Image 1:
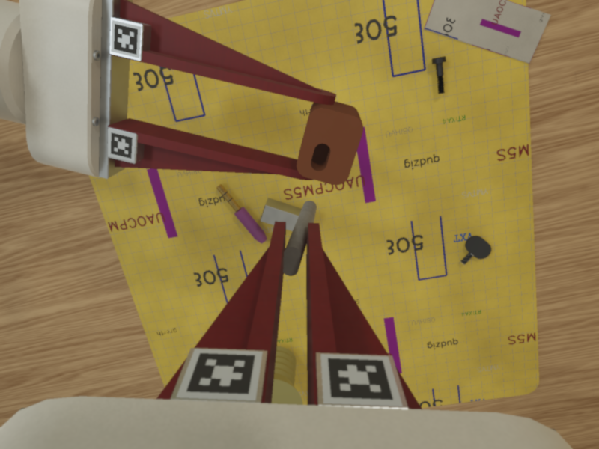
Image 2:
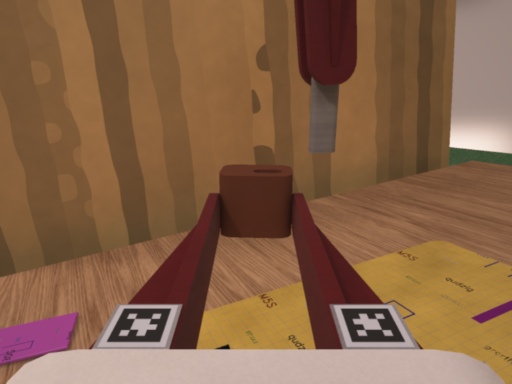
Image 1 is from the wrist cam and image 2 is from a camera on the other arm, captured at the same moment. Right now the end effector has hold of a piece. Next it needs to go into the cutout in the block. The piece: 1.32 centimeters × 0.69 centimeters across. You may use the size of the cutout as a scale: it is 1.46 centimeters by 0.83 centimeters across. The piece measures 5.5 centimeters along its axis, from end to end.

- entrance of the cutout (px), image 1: (320, 157)
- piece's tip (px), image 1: (308, 212)
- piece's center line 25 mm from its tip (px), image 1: (302, 231)
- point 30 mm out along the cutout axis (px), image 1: (319, 175)
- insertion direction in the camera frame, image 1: [0.06, -0.41, 0.91]
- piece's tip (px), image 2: (321, 151)
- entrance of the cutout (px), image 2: (267, 171)
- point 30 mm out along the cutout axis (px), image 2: (268, 110)
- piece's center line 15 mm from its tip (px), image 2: (323, 121)
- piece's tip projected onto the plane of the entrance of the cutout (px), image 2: (320, 171)
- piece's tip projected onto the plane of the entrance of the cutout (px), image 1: (309, 205)
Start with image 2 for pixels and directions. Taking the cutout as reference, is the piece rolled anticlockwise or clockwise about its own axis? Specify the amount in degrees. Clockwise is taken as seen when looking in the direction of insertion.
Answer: 6° anticlockwise
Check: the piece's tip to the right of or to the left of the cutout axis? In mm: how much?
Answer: 26.5 mm right
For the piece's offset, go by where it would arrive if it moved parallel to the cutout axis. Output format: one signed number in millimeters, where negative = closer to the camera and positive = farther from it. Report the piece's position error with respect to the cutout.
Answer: 3.0
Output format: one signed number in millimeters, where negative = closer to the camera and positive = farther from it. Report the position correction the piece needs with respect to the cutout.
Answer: -3.0
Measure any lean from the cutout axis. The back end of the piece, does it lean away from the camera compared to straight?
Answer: No
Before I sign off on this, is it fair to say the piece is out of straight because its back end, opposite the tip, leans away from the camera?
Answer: No
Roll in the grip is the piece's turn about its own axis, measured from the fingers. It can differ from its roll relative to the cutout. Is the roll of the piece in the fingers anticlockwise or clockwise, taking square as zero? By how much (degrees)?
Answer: 6° clockwise
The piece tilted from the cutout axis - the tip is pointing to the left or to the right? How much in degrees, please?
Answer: 0°
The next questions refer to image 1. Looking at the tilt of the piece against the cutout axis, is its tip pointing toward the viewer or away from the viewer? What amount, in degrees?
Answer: 1° away
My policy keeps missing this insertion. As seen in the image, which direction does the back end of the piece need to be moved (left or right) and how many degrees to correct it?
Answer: Right, 5 degrees
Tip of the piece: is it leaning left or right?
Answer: Right.
